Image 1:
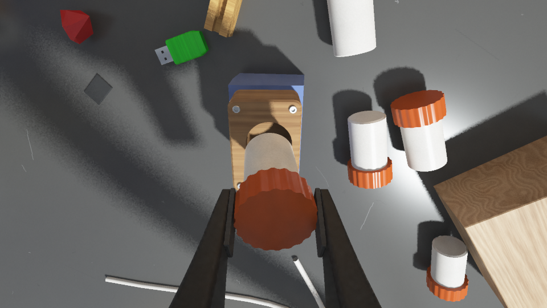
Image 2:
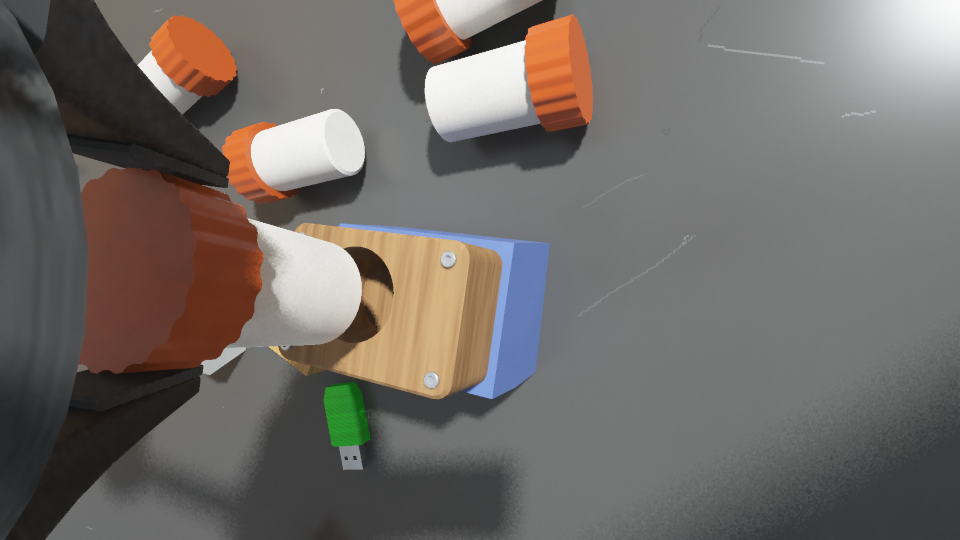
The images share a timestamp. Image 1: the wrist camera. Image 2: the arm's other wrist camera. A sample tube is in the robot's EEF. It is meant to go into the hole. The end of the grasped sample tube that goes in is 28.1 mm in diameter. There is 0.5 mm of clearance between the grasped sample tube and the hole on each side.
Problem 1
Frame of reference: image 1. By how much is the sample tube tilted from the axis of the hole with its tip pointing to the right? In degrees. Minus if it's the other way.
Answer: -5
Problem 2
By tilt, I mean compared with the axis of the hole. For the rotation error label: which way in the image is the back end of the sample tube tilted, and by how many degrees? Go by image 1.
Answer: Right, 5°
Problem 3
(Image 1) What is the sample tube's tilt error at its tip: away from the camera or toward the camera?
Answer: The tip is off by 5° toward the camera.
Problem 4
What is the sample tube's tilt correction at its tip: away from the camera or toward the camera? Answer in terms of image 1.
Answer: The tip needs 5° away from the camera.
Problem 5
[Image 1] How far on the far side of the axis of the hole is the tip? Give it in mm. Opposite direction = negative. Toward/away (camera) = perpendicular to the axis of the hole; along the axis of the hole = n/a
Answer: -0.2
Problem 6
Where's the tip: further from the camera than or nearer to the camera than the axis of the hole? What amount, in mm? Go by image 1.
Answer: 0.2 mm nearer
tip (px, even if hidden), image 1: (268, 153)
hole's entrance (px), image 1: (268, 144)
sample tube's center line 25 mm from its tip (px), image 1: (271, 179)
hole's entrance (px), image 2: (352, 294)
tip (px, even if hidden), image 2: (318, 292)
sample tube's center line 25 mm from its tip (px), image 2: (248, 283)
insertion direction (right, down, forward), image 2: [0.40, 0.05, 0.92]
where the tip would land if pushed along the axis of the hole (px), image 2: (352, 293)
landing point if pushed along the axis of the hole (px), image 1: (269, 143)
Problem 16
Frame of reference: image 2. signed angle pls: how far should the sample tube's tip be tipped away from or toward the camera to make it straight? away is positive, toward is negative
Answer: -6°
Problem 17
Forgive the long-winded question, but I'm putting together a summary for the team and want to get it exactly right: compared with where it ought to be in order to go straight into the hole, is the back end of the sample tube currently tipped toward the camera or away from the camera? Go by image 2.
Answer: Toward
